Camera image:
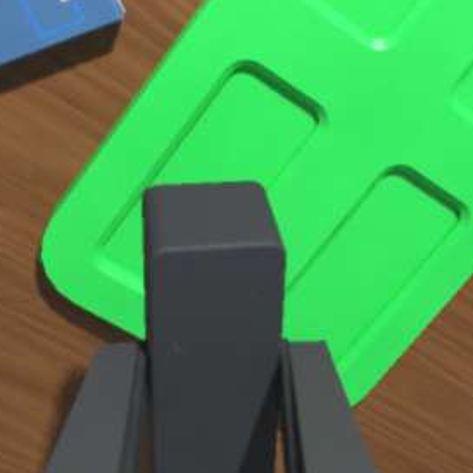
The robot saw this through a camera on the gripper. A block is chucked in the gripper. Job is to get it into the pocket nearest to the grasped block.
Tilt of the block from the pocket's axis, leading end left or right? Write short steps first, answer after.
Leading end at [203, 314]
20 mm back along its center line: [215, 381]
If it were straight, that would be at [205, 376]
The difference has a component of 9.6 px right
At about 5.81 px/mm, that's 9.6 / 5.81 = 1.7 mm
Its tail end leans asin(1.7 / 20) = 5° that way, so its leading end points left
=> Left
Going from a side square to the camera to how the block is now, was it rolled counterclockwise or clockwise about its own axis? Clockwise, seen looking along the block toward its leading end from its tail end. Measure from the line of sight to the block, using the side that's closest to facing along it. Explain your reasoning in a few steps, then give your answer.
Across its leading end, its midline runs from [147, 318] to [258, 310]
Square to the camera, that would run from [147, 325] to [257, 303]
So it's rolled about 9° clockwise
=> Clockwise
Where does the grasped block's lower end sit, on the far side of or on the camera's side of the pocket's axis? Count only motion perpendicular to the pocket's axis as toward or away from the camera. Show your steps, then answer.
Leading end at [203, 314], pocket at [209, 190]
Gap along the axis ≈ 45.3 mm
Pushed straight in, it lands at [200, 210]
Its miss has a component of 20.0 px away from the camera
Scale that way ≈ 3.83 px/mm
Offset = 20.0 / 3.83 = 5.2 mm
=> Far side
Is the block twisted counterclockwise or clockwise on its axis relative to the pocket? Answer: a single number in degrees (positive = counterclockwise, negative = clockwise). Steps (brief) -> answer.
Across its leading end, its midline runs from [147, 318] to [258, 310]
Matched to the pocket, that would run from [156, 291] to [247, 336]
So it's rolled about 35° counterclockwise
=> 35
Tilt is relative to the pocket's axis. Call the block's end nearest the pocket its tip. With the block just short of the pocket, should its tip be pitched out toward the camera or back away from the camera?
Back away from the camera
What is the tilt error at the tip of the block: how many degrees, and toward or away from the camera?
4° toward the camera
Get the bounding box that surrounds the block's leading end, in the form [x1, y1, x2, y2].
[144, 180, 263, 433]
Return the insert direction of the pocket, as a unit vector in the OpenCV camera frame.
[-0.14, -0.39, 0.91]
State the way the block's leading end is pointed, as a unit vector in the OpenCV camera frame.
[-0.22, -0.44, 0.87]
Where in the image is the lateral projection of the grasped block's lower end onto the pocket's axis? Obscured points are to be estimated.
[214, 290]
